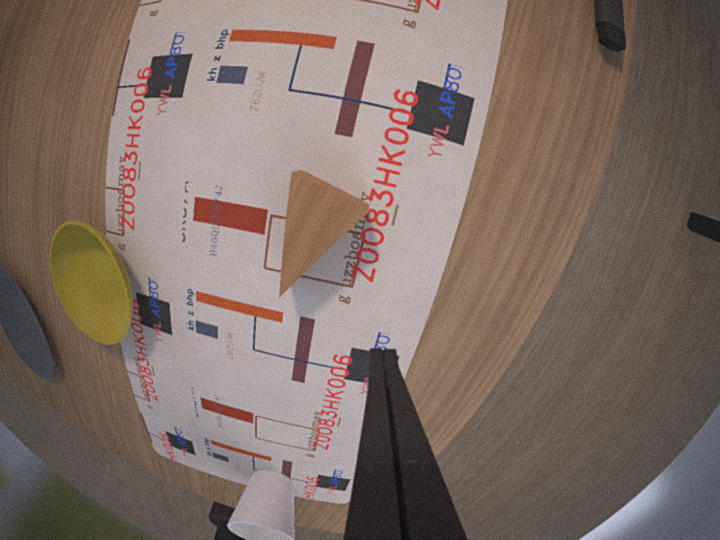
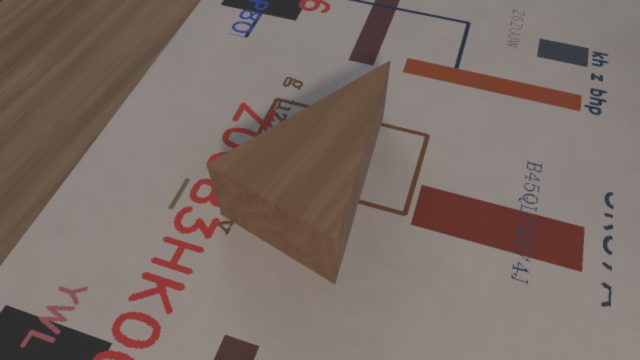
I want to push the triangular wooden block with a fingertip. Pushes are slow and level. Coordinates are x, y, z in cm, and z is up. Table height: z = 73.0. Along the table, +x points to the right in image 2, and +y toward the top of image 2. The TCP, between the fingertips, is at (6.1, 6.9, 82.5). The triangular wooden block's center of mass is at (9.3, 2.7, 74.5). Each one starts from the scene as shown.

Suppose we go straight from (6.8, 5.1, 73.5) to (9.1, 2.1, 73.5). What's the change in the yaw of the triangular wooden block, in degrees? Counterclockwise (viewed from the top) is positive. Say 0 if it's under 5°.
40

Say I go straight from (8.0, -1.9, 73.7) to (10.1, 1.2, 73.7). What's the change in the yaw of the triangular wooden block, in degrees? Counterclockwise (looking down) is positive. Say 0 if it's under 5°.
31

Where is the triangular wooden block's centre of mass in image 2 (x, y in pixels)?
(315, 174)

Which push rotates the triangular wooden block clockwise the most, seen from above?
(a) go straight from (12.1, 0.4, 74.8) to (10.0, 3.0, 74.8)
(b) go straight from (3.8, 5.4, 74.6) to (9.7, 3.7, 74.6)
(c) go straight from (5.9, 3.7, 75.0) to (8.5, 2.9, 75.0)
(b)

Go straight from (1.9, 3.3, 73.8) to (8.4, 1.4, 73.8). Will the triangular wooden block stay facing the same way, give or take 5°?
No

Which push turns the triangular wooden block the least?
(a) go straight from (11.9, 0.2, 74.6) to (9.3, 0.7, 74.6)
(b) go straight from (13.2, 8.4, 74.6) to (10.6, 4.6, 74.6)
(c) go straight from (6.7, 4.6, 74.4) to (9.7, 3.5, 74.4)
(b)
